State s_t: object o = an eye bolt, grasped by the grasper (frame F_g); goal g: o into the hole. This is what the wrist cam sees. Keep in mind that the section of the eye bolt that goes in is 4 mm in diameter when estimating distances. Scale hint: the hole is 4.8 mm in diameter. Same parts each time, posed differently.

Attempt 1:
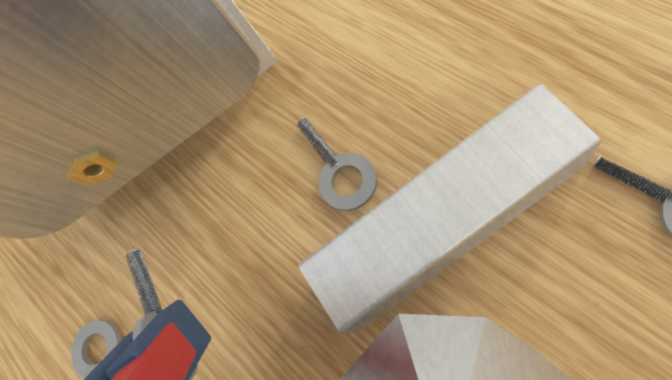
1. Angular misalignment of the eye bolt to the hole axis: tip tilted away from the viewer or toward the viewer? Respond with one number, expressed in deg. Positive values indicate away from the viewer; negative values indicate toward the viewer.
4.1

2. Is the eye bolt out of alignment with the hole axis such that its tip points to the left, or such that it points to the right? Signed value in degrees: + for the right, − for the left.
2.5

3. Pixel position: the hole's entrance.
(93, 171)

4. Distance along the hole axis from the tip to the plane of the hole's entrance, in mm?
26 mm

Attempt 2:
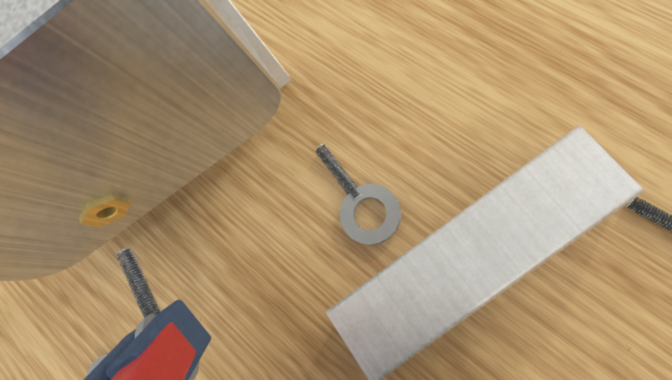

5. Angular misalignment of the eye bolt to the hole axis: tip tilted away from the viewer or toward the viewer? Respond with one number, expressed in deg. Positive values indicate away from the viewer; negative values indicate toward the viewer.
0.0

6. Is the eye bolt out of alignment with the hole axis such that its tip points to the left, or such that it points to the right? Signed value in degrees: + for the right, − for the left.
0.0

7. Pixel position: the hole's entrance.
(106, 213)

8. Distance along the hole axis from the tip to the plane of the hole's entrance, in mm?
11 mm

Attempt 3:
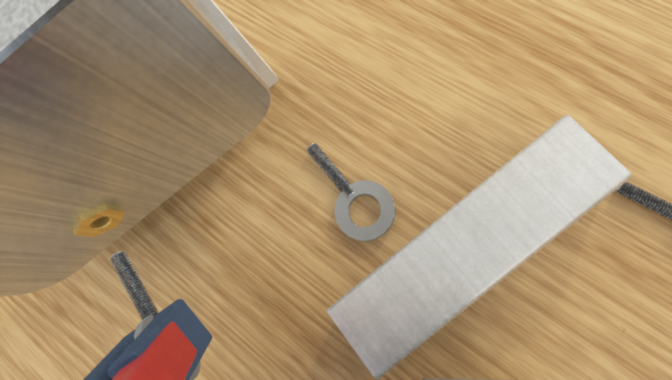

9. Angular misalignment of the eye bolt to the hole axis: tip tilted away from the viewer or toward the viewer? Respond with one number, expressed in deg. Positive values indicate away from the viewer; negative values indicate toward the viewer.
0.3

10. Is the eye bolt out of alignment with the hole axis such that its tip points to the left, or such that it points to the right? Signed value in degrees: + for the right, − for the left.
-0.5

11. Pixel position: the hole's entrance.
(100, 223)

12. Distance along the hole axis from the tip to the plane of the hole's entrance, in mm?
10 mm

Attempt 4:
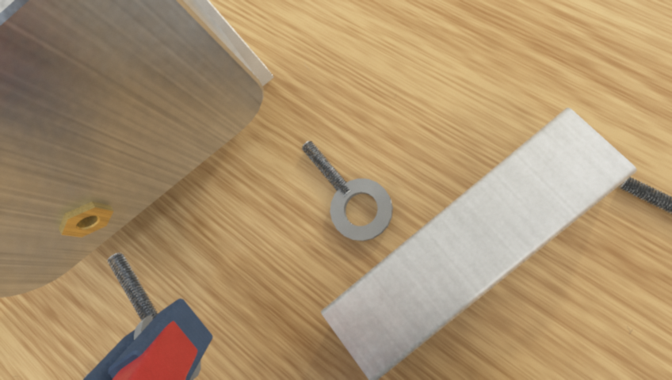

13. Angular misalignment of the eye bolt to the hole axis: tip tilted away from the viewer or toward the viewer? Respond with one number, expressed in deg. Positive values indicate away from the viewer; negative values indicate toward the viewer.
-0.1

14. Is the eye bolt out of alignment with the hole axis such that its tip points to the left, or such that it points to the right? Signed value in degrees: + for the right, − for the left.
-2.1

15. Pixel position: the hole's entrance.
(88, 222)

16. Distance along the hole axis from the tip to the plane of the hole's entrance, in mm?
10 mm

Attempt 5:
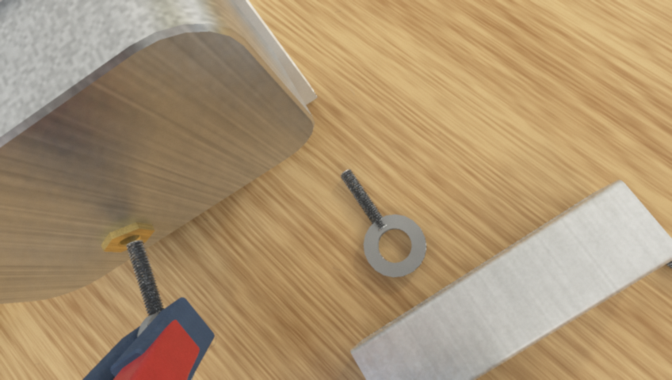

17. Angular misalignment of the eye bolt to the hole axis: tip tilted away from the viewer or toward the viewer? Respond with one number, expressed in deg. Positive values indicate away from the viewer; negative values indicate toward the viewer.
-4.6

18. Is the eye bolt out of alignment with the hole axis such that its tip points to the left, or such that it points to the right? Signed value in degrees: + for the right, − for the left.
5.1

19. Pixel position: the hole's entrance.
(129, 240)

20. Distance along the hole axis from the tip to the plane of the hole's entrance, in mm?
2 mm
